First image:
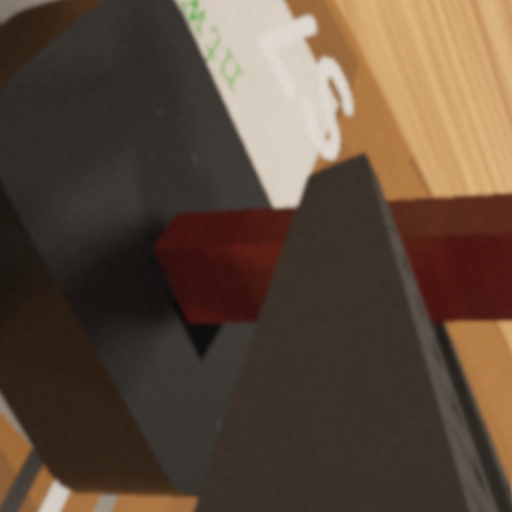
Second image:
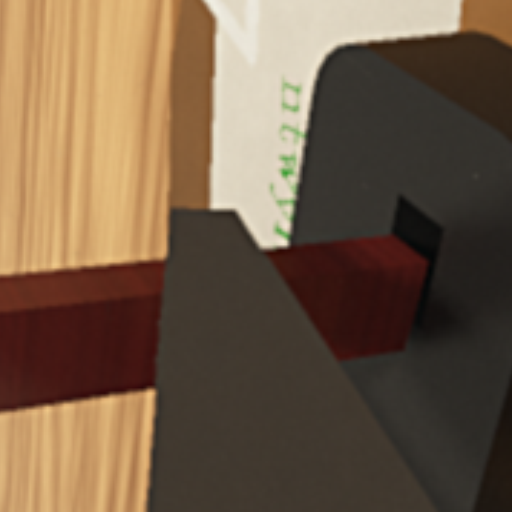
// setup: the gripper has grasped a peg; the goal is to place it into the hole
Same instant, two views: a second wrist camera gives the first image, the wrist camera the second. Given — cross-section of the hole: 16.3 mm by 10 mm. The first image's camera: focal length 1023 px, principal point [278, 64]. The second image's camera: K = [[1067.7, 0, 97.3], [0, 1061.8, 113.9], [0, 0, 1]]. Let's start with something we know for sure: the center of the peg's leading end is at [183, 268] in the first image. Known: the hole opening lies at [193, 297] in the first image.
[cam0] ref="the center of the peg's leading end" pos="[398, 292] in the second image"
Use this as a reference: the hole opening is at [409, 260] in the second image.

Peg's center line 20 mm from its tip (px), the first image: [302, 264]
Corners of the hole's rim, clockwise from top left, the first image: [185, 233], [228, 317], [201, 362], [155, 275]
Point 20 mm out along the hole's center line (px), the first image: [307, 287]
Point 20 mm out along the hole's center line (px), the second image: [285, 284]
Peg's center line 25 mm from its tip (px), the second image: [243, 312]
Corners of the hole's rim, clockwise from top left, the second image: [398, 192], [444, 228], [421, 328], [378, 289]
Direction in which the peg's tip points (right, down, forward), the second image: [0.92, -0.04, 0.38]
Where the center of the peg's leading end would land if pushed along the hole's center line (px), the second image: [402, 291]
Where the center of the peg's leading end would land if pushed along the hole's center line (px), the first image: [179, 268]

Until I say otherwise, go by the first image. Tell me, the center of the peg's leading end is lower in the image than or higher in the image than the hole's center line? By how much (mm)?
4.4 mm higher

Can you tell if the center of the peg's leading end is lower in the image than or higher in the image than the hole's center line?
Higher

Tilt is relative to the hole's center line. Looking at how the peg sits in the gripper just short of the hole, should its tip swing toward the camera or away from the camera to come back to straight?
Its tip should swing 3° away from the camera.

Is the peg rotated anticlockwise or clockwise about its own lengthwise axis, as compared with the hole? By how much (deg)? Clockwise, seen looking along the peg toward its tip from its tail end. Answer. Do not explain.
3 deg anticlockwise

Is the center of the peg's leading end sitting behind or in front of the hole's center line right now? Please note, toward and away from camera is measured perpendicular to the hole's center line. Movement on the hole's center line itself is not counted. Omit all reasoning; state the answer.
In front

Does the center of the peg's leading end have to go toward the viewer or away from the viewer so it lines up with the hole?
Away

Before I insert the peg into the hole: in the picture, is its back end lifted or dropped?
Dropped

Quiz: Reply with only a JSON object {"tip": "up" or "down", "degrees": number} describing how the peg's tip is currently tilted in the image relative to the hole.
{"tip": "up", "degrees": 3}

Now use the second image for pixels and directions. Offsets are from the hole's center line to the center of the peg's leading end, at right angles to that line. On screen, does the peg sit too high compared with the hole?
No

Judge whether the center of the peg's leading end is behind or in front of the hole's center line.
Behind

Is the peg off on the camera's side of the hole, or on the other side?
the other side
